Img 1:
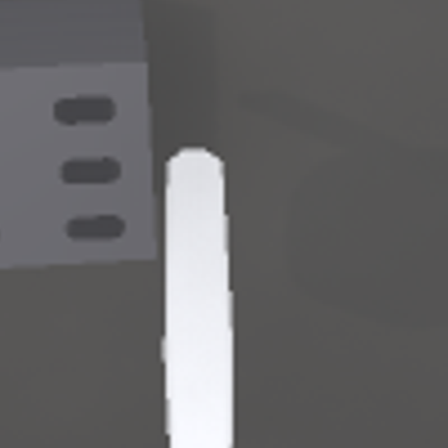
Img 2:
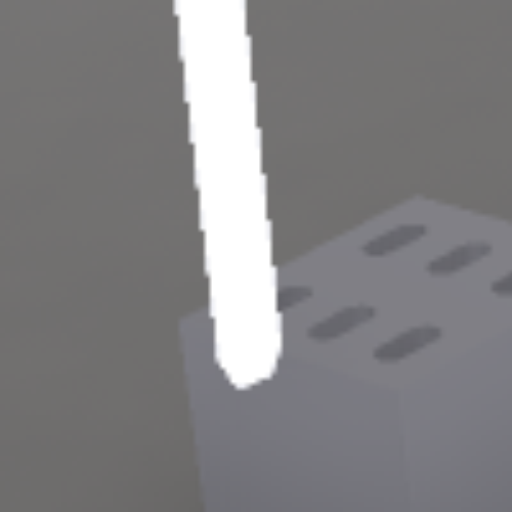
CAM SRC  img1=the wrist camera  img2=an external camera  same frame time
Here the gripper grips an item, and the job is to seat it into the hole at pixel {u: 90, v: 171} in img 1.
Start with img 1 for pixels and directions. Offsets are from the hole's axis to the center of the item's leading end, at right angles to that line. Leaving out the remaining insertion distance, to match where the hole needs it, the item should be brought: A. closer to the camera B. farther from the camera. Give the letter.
B
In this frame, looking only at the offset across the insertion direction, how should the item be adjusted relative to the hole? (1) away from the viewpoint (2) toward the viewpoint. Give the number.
1
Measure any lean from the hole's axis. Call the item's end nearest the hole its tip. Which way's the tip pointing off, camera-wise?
Toward the camera.
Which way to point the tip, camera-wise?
Away from the camera.
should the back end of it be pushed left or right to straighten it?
right
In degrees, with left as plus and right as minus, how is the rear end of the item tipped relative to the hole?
+4.1°
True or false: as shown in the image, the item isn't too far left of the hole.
True
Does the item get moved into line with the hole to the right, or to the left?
left
